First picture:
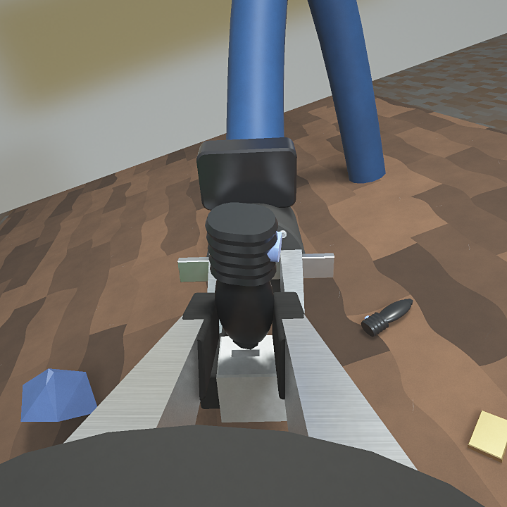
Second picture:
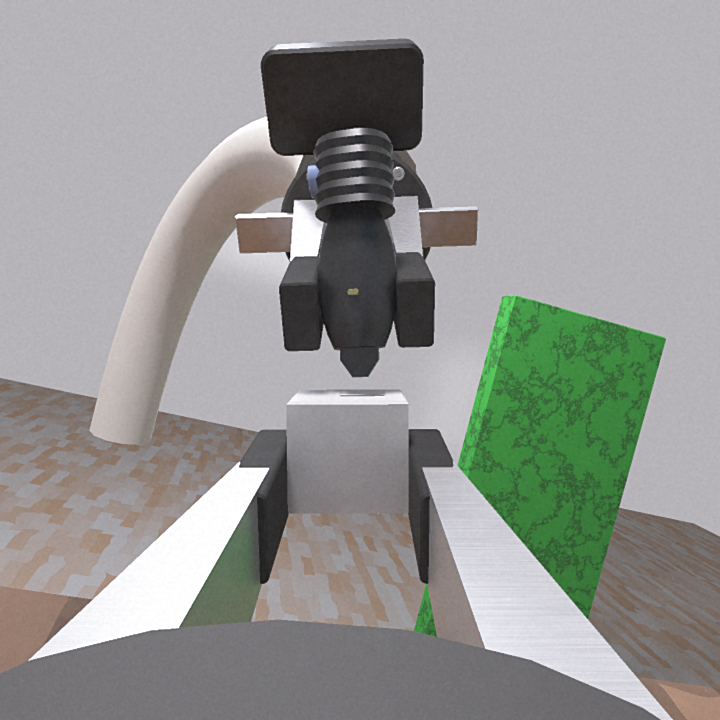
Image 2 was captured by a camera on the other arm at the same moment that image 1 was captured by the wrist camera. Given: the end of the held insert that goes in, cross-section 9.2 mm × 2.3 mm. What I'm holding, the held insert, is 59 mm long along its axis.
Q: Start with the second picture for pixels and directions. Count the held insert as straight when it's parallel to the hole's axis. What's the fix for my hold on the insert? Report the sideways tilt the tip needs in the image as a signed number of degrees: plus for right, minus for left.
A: -1.5°
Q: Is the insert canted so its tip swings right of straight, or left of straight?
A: Right
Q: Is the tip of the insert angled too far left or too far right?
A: Too far right
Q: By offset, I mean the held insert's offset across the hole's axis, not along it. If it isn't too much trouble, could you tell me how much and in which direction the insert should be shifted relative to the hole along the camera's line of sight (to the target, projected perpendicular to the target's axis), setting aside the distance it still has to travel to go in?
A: 2 mm toward the camera
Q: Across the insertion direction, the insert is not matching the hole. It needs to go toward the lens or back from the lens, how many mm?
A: Toward the lens, 2 mm.
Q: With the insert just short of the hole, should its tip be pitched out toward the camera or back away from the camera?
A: Back away from the camera
